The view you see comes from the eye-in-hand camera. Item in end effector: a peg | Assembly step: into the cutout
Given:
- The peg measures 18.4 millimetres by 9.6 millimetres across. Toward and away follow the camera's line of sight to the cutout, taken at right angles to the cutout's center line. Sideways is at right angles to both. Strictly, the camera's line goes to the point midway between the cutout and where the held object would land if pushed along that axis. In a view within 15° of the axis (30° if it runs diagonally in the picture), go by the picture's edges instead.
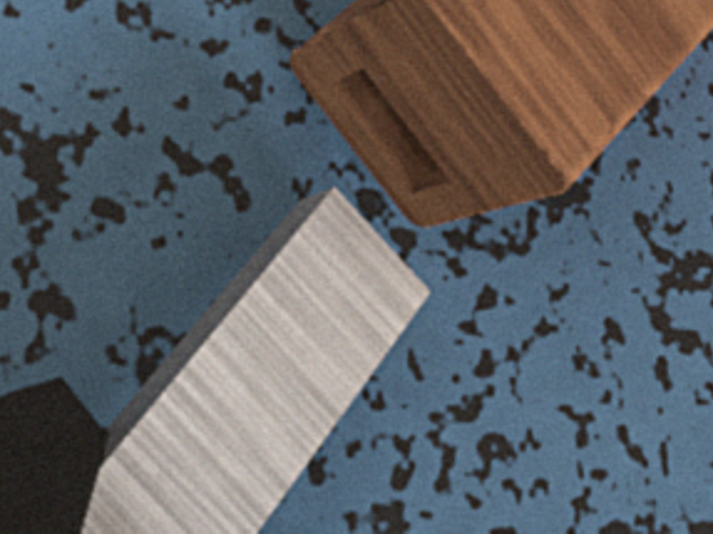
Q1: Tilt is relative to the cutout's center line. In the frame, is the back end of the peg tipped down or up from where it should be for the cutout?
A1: down

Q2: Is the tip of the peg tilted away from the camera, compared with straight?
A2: Yes

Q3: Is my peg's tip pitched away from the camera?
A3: Yes.

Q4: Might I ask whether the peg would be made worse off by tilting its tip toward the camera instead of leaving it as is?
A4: No

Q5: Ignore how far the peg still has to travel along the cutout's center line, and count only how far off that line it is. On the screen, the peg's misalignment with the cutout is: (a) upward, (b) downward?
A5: (b) downward

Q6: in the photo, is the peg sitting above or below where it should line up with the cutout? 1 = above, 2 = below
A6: 2

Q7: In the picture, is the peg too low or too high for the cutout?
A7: It's too low in the picture.
